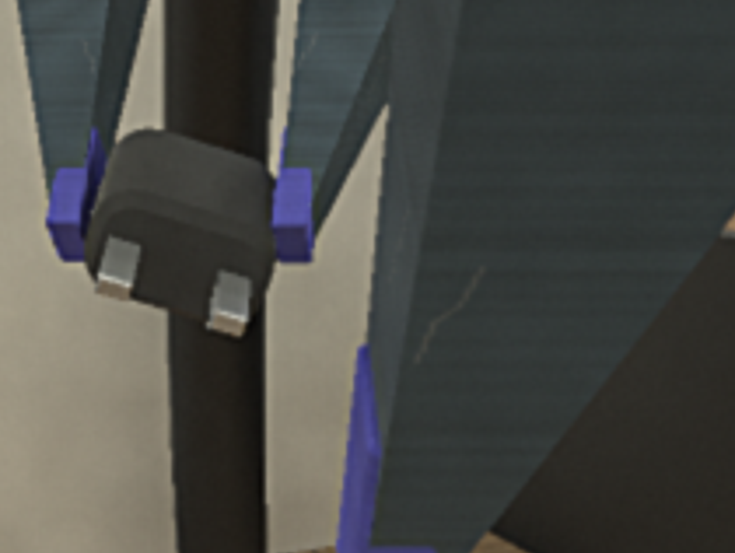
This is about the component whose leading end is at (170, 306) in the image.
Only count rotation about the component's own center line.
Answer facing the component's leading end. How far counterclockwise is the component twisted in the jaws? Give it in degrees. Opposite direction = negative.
-21
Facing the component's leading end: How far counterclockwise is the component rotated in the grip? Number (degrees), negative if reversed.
-21
